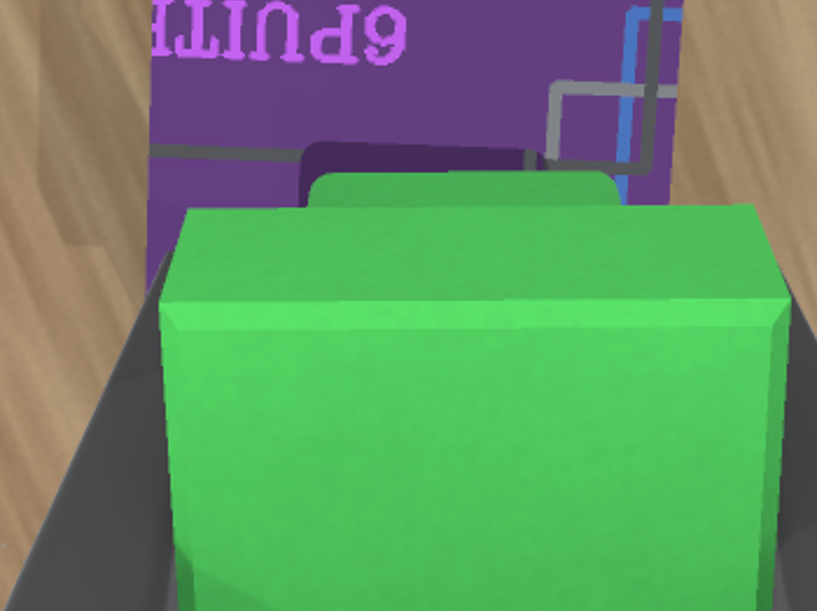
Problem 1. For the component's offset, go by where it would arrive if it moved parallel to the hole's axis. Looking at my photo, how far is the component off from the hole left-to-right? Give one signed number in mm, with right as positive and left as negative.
+1 mm
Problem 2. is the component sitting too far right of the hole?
yes
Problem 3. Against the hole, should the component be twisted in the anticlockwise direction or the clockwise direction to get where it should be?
clockwise
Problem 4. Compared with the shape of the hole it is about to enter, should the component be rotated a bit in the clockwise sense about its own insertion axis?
Yes
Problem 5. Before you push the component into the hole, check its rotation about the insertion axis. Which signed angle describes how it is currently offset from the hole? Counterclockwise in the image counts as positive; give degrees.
+4°
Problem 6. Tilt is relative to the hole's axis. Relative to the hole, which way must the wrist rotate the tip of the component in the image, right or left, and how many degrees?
Left, 4 degrees
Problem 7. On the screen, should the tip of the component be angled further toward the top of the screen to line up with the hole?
No
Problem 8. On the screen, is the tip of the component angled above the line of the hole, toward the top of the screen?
Yes
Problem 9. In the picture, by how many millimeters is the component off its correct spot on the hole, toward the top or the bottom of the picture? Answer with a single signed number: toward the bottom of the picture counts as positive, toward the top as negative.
-4 mm
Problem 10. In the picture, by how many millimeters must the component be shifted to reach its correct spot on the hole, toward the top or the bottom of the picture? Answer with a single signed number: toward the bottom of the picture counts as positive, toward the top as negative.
+4 mm
